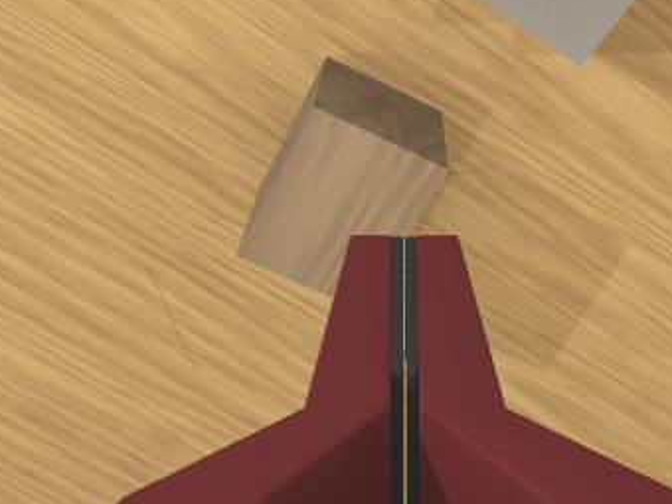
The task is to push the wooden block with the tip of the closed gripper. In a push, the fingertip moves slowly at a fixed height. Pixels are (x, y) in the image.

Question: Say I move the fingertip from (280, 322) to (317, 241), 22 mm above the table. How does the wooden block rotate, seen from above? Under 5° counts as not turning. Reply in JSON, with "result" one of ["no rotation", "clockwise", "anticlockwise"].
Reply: {"result": "no rotation"}
